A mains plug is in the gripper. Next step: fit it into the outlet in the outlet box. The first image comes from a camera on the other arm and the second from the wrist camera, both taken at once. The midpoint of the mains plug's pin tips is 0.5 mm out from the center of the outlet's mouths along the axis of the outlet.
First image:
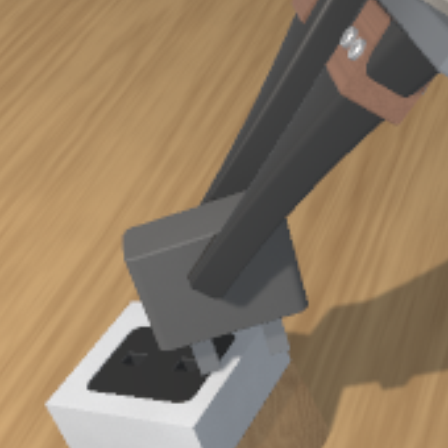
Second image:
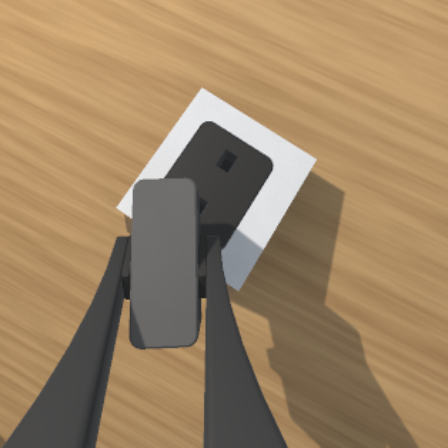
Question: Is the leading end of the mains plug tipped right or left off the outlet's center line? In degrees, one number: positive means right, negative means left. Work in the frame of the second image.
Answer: 0.9

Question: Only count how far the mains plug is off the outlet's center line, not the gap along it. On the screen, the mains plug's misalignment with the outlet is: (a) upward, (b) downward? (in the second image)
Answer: (b) downward

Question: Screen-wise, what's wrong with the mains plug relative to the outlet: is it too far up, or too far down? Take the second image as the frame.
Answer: It's too far down on the screen.

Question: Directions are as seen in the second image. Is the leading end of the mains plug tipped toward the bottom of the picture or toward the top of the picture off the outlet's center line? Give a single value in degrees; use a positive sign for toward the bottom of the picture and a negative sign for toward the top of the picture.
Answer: -1.5

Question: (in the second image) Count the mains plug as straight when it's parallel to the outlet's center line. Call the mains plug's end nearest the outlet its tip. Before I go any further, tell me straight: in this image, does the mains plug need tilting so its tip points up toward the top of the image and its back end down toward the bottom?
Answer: No

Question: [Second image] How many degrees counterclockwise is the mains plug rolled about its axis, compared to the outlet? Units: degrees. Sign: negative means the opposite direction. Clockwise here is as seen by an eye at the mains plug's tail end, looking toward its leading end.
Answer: 34.6
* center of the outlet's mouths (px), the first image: (159, 361)
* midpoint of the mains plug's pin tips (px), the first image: (245, 359)
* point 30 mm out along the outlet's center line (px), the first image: (127, 288)
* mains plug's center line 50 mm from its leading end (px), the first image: (200, 223)
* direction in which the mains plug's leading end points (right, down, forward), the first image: [0.32, 0.74, 0.59]
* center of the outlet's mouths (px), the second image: (212, 183)
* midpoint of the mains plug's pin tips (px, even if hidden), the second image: (177, 257)
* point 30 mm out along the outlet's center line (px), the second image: (213, 169)
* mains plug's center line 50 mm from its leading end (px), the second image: (164, 259)
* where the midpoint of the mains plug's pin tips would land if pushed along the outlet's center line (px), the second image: (177, 257)
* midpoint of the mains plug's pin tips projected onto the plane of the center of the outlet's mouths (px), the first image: (245, 361)

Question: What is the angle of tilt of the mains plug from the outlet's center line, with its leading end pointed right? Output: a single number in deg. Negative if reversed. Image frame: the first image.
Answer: -1.3

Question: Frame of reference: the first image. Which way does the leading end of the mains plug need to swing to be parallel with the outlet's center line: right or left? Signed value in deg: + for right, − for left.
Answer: 1.3
